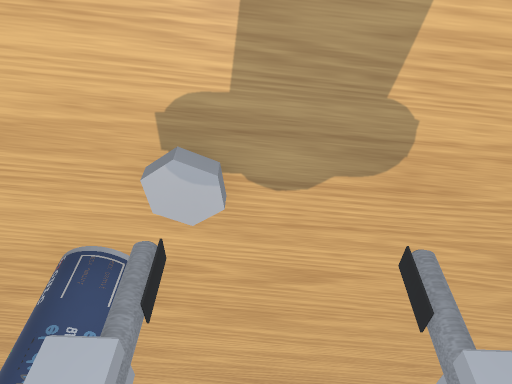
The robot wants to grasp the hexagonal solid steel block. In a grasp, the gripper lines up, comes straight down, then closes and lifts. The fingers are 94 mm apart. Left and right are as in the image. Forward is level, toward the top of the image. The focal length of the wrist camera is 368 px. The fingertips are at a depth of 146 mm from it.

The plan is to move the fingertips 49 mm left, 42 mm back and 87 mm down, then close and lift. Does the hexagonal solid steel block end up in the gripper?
Yes.

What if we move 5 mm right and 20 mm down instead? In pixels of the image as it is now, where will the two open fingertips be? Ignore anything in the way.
(185, 213) and (401, 219)

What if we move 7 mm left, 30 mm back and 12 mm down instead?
(166, 270) and (364, 276)

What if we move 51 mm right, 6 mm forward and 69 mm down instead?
(287, 142) and (466, 147)

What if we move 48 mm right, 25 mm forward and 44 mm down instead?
(285, 137) and (499, 143)
